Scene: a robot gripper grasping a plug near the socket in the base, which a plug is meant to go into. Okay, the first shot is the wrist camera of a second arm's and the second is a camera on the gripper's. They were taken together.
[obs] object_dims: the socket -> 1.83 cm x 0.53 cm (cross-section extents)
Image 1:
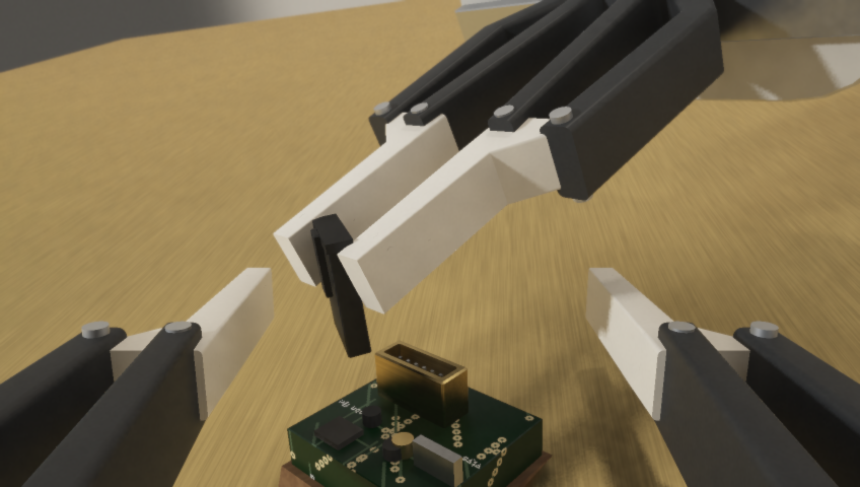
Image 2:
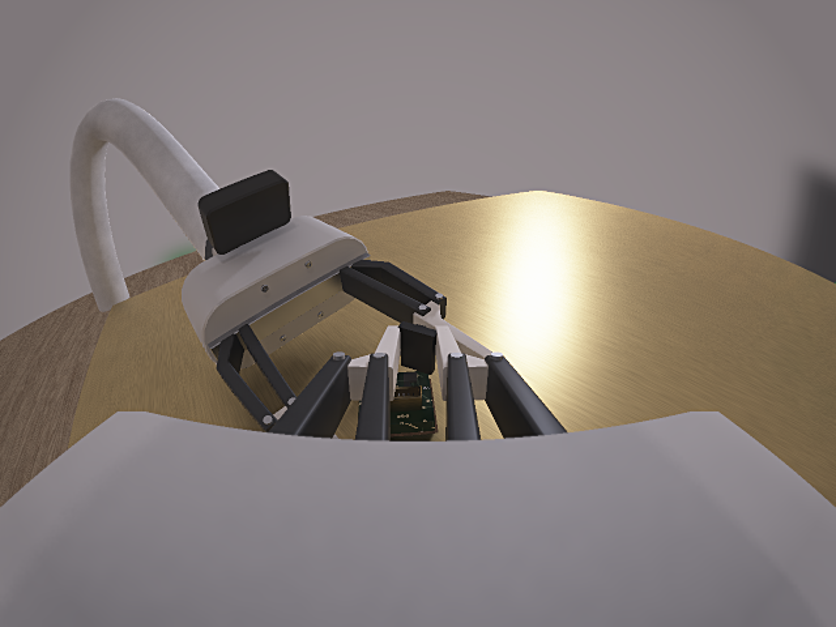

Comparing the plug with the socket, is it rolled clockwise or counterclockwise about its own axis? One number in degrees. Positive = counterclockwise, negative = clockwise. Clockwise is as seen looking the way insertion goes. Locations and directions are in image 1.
-30
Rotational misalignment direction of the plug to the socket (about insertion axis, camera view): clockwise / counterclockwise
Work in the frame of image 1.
clockwise
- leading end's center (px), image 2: (417, 367)
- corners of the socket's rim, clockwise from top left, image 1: (382, 351), (399, 343), (458, 367), (442, 377)
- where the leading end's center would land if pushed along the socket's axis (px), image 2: (418, 376)
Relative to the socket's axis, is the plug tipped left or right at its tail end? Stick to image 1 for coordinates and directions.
left
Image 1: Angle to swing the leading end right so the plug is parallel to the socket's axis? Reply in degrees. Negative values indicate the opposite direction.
-5
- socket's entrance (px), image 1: (419, 359)
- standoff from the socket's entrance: 0.0068 m
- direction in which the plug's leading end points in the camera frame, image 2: [0.00, 0.85, 0.53]
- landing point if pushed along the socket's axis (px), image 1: (354, 364)
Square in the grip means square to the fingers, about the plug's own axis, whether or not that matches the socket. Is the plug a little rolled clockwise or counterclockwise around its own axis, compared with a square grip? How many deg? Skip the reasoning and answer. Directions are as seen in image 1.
clockwise, 26 degrees
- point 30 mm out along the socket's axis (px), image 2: (396, 350)
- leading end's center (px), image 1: (352, 337)
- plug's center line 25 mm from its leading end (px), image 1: (331, 230)
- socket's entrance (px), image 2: (401, 392)
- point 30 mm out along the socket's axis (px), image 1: (411, 231)
